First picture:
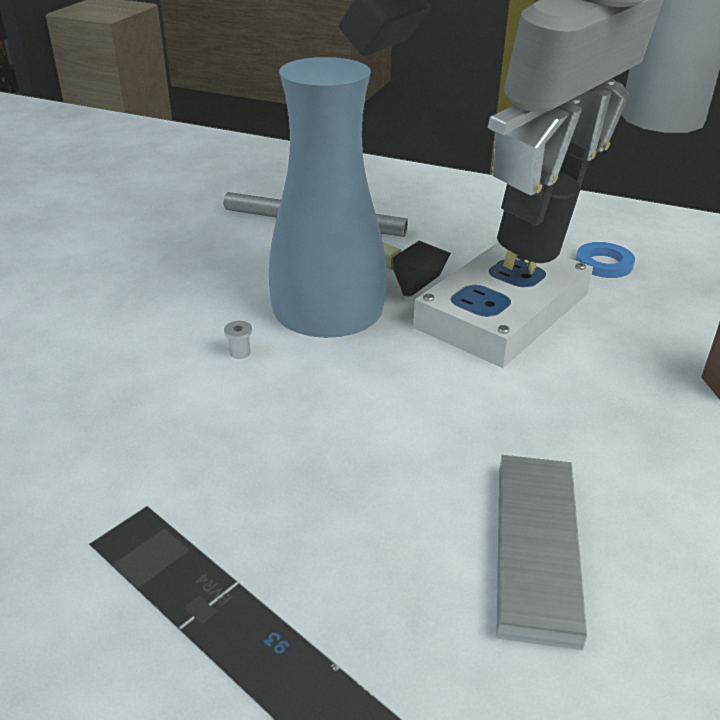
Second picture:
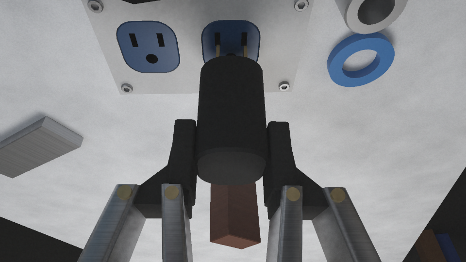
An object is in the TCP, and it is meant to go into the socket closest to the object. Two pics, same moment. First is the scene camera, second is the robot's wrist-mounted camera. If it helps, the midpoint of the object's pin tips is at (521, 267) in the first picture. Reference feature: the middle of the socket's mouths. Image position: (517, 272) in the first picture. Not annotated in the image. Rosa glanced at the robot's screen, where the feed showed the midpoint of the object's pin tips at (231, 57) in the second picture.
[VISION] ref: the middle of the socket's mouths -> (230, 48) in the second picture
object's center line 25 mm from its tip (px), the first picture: (531, 231)
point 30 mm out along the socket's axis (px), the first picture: (524, 226)
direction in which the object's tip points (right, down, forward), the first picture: [-0.10, 0.73, 0.67]
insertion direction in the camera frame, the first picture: [-0.01, 0.81, 0.59]
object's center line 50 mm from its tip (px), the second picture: (231, 149)
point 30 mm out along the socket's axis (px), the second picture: (232, 91)
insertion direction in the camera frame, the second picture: [-0.03, -0.79, 0.61]
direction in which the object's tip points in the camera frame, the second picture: [0.00, -0.87, 0.50]
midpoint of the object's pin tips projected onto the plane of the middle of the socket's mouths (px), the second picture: (230, 51)
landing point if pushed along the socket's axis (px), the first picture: (520, 273)
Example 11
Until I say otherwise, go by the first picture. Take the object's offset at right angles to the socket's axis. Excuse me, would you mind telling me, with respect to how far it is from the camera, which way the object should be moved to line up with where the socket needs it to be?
Farther from the camera
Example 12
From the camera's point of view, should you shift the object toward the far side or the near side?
The far side
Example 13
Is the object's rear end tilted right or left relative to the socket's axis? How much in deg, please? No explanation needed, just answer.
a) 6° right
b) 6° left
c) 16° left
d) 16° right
a
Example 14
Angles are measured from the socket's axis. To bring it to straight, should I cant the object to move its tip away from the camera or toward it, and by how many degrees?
Tip toward the camera, 5°
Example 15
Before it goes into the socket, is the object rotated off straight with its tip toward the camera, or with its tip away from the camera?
It's rotated with its tip away from the camera.
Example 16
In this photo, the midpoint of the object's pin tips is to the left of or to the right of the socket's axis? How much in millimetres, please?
right, 2 mm
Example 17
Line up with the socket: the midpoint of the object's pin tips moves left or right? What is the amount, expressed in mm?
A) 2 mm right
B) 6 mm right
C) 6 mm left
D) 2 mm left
D
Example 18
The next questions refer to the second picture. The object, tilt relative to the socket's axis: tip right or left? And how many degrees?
right, 2°
